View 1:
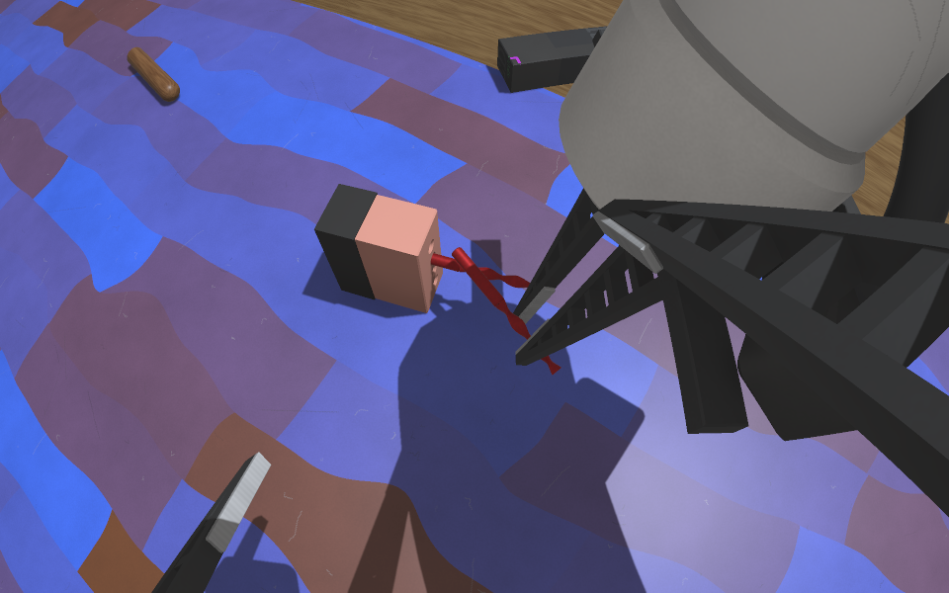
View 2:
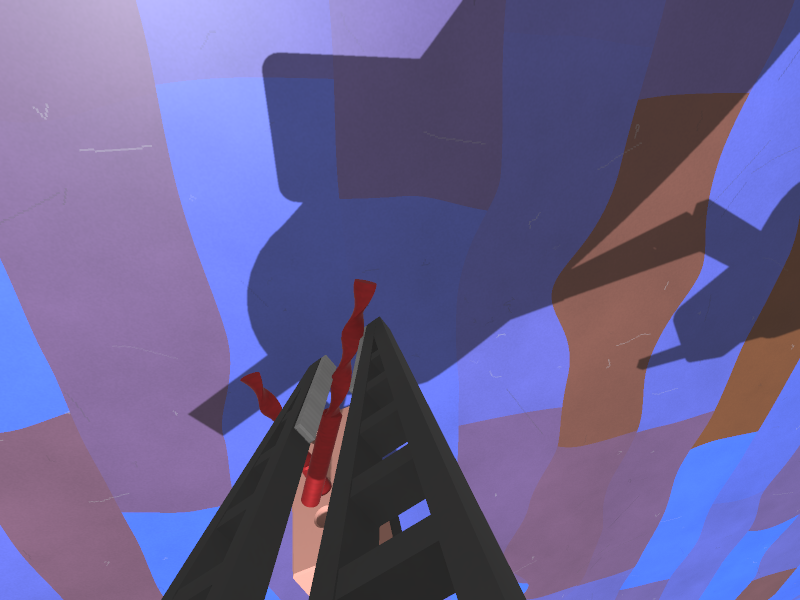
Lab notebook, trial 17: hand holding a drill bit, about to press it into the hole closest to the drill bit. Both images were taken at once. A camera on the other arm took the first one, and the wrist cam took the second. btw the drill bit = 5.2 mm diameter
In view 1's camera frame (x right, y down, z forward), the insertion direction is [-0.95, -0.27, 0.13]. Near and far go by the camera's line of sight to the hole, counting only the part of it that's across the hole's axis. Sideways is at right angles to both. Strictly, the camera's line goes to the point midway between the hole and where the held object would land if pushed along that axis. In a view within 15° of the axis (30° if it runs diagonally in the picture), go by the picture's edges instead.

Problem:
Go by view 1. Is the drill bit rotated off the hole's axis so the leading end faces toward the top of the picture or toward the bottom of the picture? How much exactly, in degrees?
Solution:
33° up
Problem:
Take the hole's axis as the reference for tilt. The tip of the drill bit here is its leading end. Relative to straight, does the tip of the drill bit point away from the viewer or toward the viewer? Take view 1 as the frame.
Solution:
away
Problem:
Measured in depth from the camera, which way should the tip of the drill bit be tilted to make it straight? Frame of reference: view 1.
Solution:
Toward the camera
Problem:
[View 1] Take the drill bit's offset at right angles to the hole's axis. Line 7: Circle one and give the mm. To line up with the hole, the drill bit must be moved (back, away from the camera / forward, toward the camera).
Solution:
Back, away from the camera, 1.4 mm
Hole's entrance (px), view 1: (431, 246)
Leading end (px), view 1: (455, 250)
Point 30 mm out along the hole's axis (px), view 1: (499, 264)
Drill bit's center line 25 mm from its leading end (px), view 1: (493, 295)
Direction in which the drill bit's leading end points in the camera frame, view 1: [-0.62, -0.75, 0.22]
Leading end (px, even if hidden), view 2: (310, 501)
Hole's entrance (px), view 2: (324, 516)
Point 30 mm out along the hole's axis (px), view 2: (281, 454)
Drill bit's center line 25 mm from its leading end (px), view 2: (329, 426)
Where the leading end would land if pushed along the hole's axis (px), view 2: (324, 522)
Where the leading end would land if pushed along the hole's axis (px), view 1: (431, 244)
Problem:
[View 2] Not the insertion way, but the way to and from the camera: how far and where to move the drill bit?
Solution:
1.5 mm farther from the camera
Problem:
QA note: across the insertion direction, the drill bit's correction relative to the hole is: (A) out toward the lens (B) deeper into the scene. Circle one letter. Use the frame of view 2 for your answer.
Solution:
B
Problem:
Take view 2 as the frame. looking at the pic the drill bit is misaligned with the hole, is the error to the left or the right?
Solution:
to the left
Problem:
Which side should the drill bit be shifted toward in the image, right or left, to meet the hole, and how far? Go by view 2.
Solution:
Right, 0.9 mm
